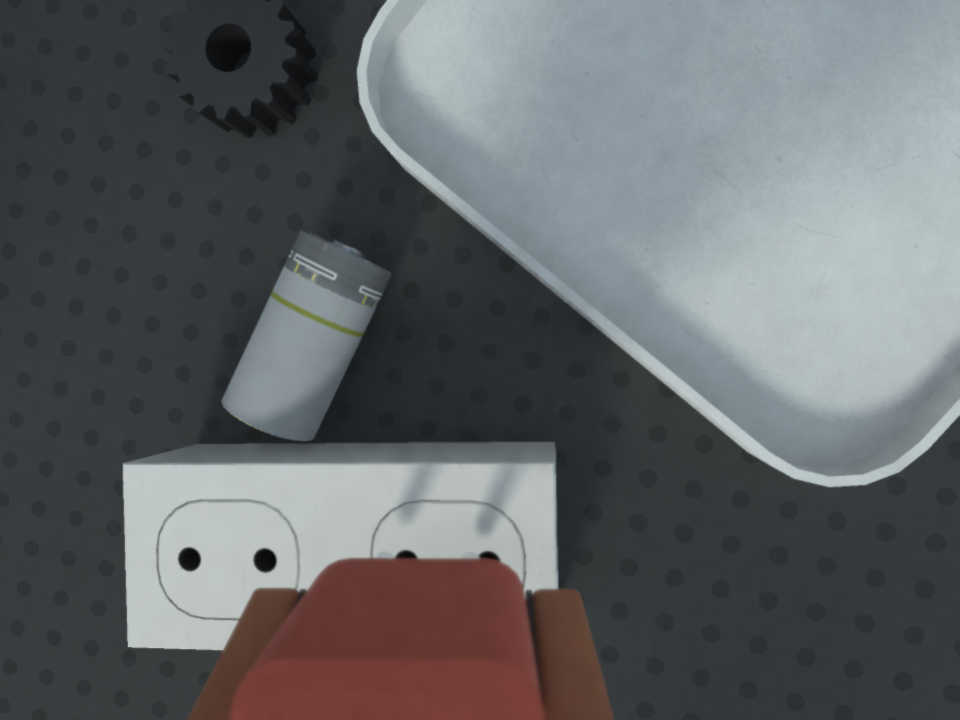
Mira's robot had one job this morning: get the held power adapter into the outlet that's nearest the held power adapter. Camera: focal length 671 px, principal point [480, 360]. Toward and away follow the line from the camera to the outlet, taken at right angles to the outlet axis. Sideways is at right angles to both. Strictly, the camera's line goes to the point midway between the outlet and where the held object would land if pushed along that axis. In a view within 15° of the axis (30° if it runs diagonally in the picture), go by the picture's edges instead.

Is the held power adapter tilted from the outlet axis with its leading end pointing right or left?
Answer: Left
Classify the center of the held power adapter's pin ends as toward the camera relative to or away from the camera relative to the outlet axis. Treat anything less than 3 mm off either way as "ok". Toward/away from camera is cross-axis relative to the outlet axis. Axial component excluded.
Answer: ok
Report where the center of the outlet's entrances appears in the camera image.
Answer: [447, 563]
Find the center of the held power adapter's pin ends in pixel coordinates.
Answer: [427, 560]
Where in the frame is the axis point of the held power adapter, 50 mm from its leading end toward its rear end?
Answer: [398, 671]
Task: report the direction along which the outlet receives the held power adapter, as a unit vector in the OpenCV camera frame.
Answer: [0.12, -0.01, 0.99]
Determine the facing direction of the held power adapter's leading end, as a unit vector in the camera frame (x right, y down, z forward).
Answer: [0.01, -0.02, 1.00]
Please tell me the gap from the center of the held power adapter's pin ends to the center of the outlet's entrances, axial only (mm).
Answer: 6.0 mm
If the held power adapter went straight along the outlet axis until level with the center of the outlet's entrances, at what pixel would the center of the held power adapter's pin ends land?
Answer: [432, 552]
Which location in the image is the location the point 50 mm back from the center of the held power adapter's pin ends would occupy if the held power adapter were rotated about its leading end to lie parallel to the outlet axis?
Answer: [362, 666]
